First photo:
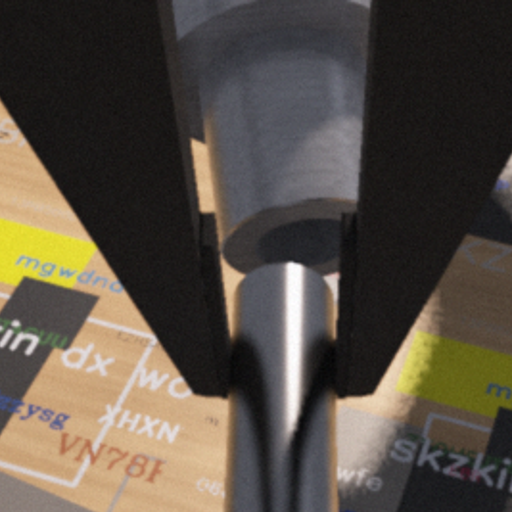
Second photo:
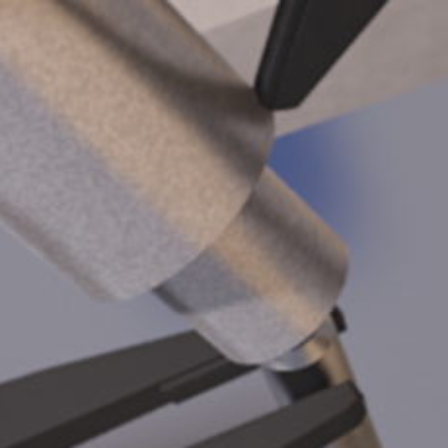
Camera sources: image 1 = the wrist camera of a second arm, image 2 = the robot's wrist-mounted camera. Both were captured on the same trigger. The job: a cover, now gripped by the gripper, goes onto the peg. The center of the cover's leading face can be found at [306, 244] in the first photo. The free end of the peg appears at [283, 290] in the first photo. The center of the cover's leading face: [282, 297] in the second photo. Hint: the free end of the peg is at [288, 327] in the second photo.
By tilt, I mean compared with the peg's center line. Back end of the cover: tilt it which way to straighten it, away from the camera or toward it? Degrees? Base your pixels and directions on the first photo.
Away from the camera, 22°
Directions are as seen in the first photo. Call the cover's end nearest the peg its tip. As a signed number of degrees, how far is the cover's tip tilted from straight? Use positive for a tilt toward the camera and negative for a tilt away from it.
-22°
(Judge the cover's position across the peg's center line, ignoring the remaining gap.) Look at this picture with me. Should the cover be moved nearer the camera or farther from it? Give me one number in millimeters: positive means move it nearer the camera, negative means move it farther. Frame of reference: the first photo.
+1.4 mm
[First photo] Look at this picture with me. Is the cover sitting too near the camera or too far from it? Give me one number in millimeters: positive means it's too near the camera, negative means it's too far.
-1.4 mm
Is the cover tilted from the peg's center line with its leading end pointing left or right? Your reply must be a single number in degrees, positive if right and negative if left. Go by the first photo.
8
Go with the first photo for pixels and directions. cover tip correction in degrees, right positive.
-8
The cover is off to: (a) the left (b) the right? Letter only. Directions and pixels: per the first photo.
b
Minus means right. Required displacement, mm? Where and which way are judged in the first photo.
2.9 mm
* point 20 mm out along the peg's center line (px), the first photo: [285, 186]
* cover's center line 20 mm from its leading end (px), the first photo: [286, 109]
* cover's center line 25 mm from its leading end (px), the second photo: [165, 190]
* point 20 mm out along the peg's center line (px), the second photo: [250, 240]
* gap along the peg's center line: 10.2 mm
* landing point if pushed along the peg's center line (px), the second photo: [300, 339]
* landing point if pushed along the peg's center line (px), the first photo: [306, 298]
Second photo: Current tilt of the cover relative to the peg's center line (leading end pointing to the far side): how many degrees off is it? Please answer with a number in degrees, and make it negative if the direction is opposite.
-12
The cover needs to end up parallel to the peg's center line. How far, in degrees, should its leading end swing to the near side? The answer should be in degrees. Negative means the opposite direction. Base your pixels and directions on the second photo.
-12
